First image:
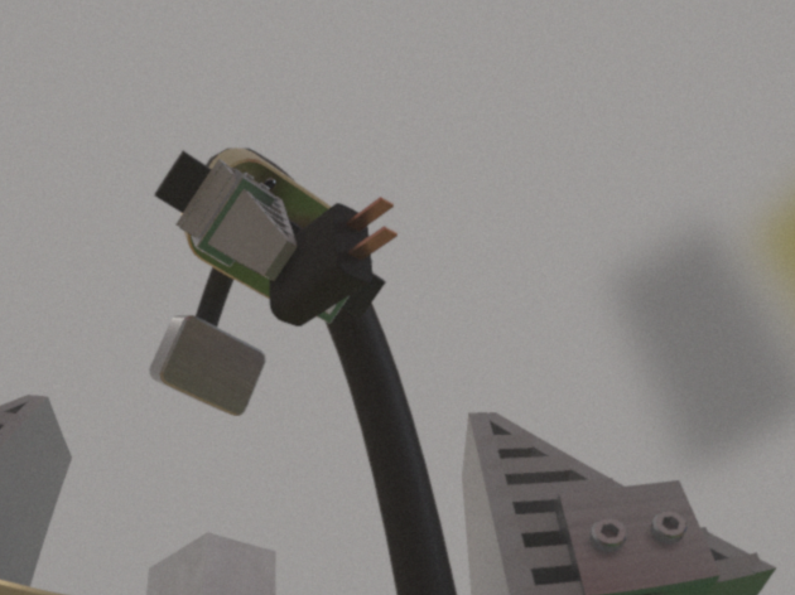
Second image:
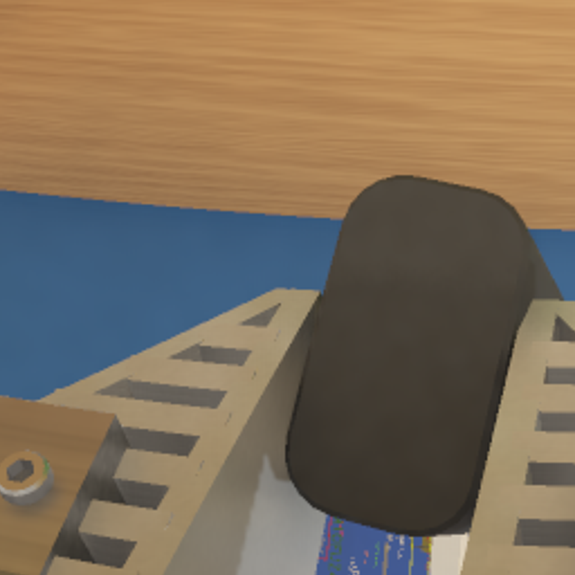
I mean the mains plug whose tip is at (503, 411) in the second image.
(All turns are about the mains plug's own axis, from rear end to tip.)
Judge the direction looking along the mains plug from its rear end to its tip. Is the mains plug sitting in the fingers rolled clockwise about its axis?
yes
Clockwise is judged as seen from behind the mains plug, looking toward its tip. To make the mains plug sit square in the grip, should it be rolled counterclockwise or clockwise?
counterclockwise
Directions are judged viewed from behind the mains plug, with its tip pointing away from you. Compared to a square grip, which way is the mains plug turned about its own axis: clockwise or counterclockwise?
clockwise
